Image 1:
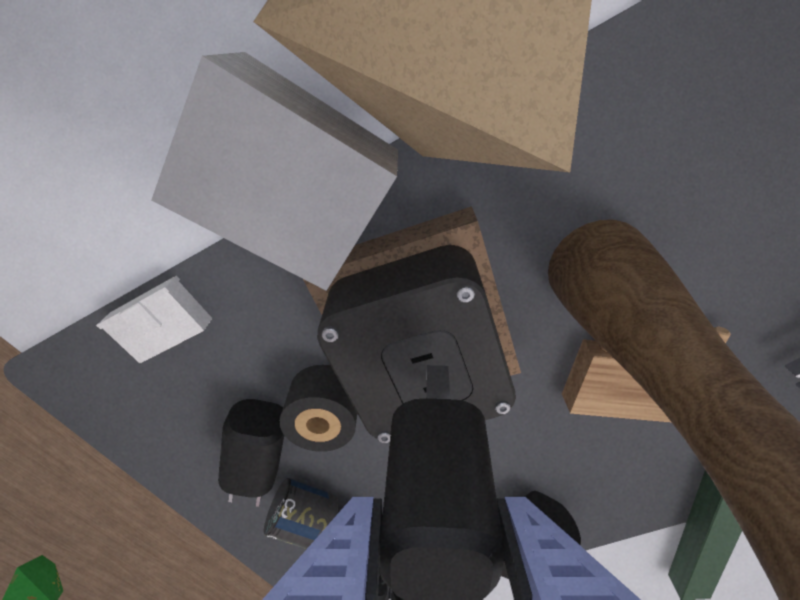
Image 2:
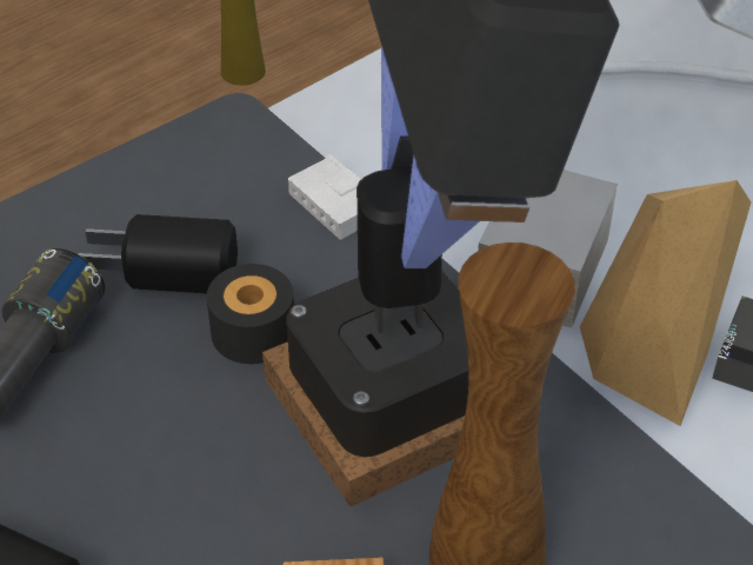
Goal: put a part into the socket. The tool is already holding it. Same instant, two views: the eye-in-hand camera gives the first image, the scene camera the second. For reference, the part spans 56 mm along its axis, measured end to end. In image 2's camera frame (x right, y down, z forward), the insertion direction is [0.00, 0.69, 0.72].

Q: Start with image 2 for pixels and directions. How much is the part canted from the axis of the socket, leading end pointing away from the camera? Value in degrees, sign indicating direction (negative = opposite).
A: -3

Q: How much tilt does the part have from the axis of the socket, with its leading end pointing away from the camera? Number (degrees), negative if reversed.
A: -3

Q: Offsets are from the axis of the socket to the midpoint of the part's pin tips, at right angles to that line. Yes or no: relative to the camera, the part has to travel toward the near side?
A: No

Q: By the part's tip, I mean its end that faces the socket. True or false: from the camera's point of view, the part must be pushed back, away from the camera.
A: True

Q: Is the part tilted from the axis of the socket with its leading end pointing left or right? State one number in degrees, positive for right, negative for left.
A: 0

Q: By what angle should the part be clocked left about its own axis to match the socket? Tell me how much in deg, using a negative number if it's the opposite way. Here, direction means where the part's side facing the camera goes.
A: -19
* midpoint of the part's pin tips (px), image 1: x=436, y=383
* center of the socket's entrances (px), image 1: x=428, y=373
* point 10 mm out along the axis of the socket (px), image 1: x=429, y=395
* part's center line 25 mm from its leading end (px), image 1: x=438, y=449
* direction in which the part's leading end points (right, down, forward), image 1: [0.05, -0.50, 0.87]
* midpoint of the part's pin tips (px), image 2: x=398, y=324
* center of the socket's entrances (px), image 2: x=391, y=334
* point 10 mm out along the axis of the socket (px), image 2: x=391, y=313
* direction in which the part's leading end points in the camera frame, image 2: [0.00, 0.73, 0.69]
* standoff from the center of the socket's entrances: 7 mm
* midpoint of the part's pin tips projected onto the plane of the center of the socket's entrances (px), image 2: x=398, y=338
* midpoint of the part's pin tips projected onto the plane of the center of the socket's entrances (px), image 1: x=435, y=368
